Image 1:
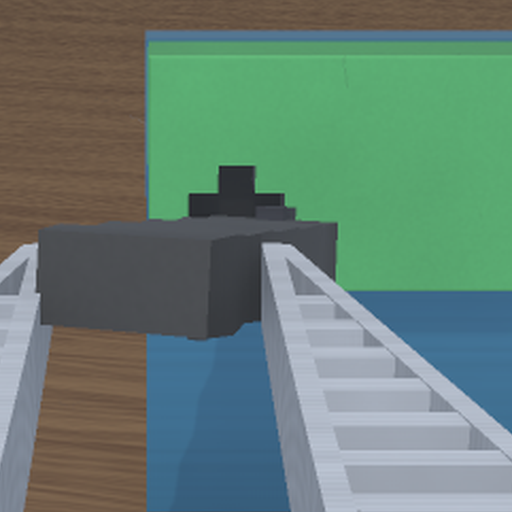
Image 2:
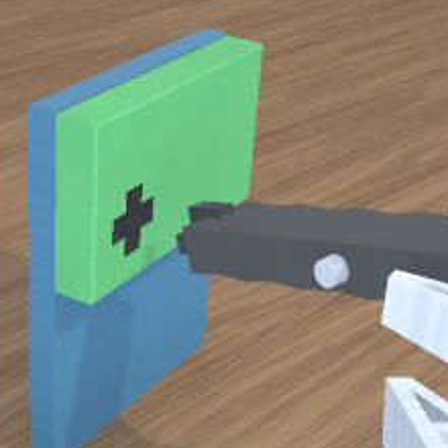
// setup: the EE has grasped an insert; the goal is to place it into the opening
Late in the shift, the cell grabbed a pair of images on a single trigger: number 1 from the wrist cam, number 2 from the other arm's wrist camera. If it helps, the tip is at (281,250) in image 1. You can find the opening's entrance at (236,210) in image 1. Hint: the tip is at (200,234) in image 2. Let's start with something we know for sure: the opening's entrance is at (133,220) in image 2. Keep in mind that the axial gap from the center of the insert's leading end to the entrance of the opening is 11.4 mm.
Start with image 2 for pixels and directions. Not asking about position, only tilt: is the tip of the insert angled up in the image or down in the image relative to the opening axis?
down
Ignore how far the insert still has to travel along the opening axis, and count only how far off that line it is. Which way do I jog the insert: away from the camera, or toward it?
toward
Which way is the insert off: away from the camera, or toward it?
away
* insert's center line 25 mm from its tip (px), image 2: (295,244)
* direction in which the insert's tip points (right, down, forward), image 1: [0.29, 0.06, 0.96]
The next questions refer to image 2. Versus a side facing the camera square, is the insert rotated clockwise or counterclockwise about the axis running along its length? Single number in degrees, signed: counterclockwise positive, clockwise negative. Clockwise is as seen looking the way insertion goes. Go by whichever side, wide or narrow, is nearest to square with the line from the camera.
22.3
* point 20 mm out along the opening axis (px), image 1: (245,265)
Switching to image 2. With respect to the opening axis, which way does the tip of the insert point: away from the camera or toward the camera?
away
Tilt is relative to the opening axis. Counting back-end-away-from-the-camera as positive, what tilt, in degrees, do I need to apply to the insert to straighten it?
24.6 degrees
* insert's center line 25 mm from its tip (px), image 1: (238,259)
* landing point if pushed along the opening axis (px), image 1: (274,220)
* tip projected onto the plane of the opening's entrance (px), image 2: (148,217)
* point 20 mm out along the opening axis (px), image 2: (226,251)
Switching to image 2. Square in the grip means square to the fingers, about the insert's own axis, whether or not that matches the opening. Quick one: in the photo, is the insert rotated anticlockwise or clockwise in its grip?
It's rotated clockwise in its grip.
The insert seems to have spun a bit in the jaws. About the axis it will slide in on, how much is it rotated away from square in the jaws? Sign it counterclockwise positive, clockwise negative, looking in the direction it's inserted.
-3.0°
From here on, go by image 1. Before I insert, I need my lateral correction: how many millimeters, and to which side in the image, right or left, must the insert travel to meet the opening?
5 mm, left
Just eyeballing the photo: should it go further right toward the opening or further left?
It should go further left.
